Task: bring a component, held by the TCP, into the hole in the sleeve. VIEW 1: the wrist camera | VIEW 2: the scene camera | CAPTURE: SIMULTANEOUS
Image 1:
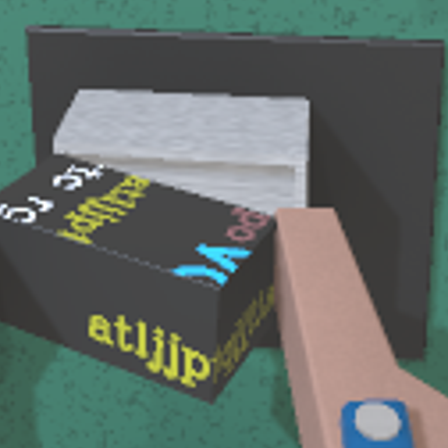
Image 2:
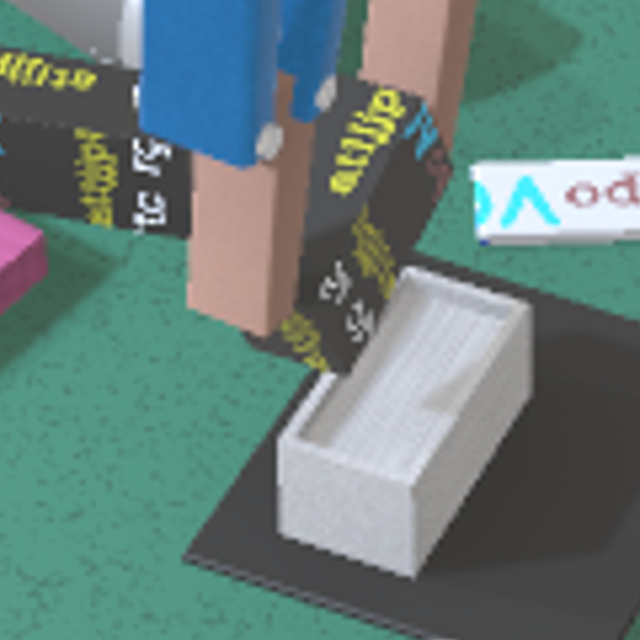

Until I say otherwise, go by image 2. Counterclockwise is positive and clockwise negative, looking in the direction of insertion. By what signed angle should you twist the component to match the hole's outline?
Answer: +2°

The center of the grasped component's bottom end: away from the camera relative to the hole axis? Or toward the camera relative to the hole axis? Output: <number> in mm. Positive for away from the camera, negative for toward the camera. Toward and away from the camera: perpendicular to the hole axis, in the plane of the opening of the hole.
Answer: 4

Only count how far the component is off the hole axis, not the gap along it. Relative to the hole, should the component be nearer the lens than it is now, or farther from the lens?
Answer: Nearer

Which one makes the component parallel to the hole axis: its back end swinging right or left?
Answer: Right

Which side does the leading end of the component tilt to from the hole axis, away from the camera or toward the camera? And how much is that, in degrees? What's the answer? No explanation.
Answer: Away, 15°

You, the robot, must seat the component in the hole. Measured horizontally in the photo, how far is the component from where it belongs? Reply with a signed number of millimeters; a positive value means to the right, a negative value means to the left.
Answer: -7 mm

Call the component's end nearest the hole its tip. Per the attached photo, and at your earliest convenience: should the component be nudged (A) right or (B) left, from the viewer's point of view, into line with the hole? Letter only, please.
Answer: A
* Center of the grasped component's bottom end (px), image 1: (160, 234)
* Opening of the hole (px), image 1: (178, 206)
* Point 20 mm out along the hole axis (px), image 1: (160, 281)
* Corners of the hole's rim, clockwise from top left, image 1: (64, 152), (294, 166), (293, 260), (70, 244)
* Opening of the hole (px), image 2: (405, 371)
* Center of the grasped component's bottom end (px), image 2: (353, 258)
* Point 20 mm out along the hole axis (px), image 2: (402, 274)
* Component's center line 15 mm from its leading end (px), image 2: (326, 205)
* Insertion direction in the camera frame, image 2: [-0.08, 0.68, 0.73]
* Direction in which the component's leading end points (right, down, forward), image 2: [0.13, 0.45, 0.88]
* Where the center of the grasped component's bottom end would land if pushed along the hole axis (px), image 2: (356, 355)
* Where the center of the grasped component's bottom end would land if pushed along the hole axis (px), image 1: (178, 164)

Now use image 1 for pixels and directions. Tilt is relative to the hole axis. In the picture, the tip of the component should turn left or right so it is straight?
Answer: left
